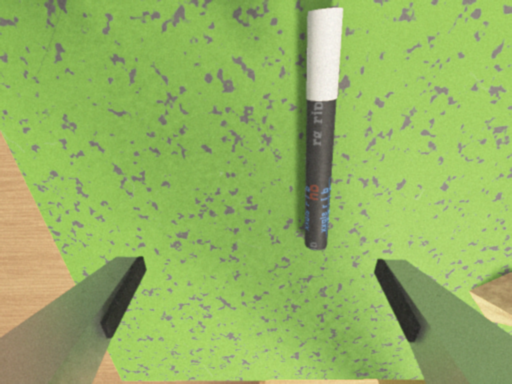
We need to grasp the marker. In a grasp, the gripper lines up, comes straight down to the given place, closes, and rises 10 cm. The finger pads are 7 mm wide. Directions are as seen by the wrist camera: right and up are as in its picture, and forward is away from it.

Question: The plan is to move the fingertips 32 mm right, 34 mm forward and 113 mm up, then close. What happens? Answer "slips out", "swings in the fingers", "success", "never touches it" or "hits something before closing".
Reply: success
